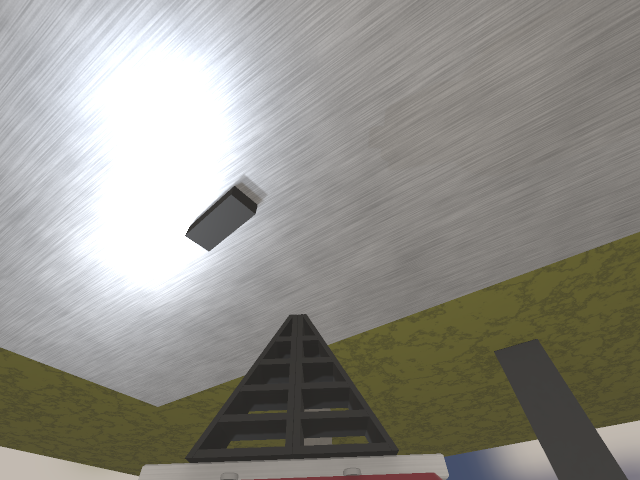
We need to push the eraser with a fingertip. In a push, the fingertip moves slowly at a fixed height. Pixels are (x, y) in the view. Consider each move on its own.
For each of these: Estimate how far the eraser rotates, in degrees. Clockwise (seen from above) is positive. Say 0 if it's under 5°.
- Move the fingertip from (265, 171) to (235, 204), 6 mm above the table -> 0
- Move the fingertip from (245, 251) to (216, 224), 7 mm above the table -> 33
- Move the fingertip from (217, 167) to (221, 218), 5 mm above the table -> 39
